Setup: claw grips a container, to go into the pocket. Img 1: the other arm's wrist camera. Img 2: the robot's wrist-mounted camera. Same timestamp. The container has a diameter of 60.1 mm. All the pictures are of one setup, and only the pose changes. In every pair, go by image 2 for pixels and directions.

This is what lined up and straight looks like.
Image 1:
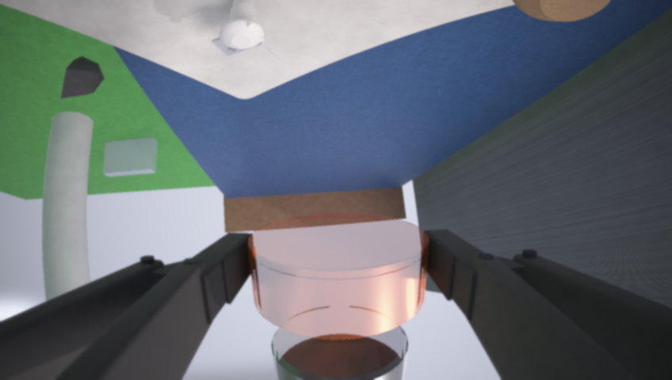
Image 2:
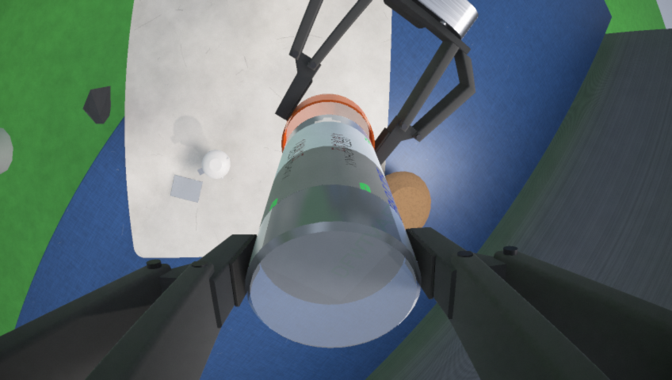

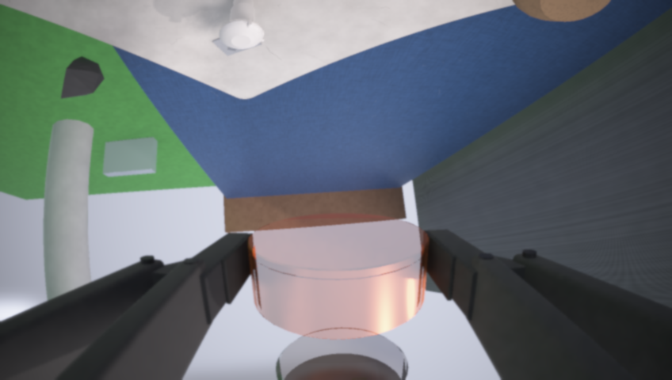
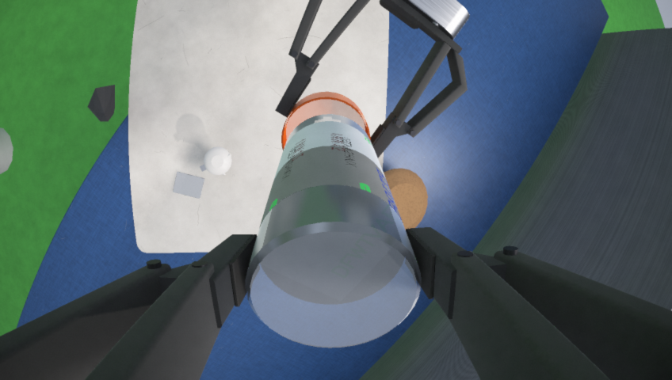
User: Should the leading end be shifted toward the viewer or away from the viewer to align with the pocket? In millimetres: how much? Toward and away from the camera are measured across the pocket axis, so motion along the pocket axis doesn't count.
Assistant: Away, 0.8 mm

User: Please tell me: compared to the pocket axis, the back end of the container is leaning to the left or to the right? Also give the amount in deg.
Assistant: 0°

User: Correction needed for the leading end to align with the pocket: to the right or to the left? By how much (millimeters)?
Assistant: Left, 1.6 mm

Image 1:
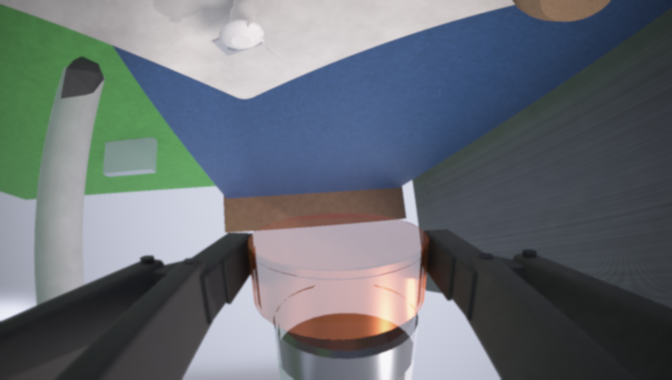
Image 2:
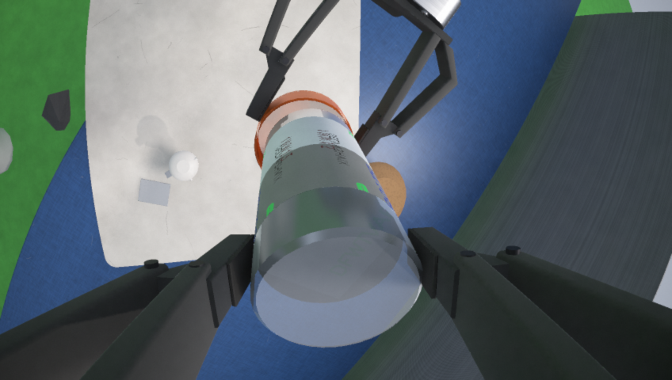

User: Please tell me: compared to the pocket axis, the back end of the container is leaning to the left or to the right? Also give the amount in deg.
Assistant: 0°

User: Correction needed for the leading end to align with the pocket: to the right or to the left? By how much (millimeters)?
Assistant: Left, 3.2 mm

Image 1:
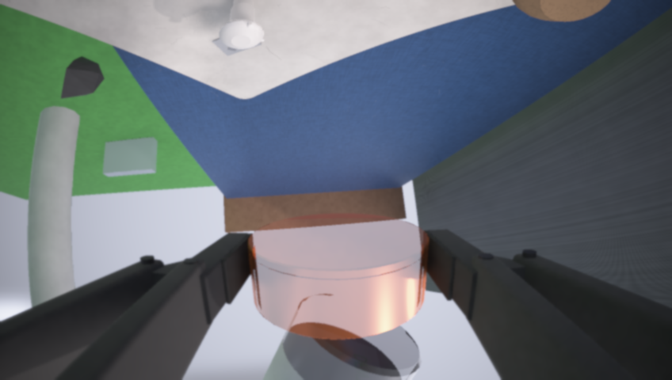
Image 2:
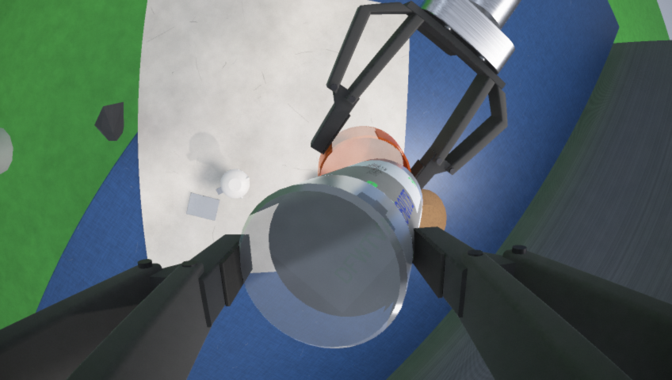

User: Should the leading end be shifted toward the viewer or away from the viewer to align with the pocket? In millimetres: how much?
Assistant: Toward, 8.9 mm

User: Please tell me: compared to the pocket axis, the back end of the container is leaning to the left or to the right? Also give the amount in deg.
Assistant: Left, 13°

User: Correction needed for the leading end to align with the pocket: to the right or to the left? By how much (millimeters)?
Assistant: Left, 5.7 mm

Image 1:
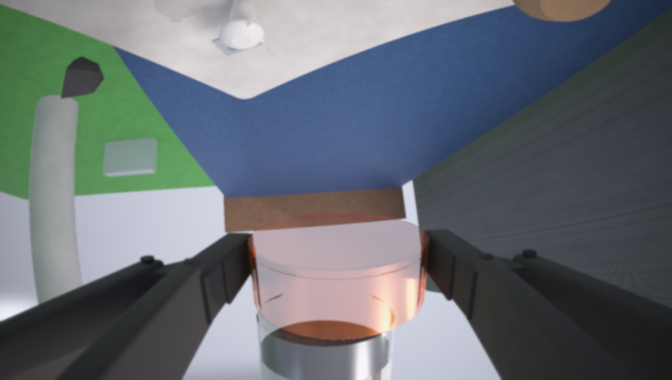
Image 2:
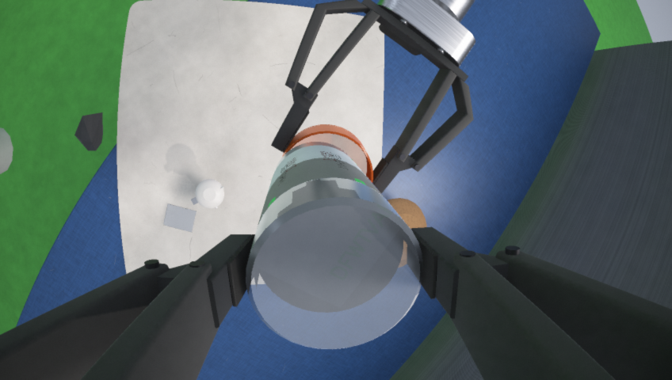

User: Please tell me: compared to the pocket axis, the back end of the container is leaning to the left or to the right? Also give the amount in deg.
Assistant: Right, 3°

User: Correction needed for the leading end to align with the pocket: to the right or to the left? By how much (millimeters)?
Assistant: Right, 7.3 mm
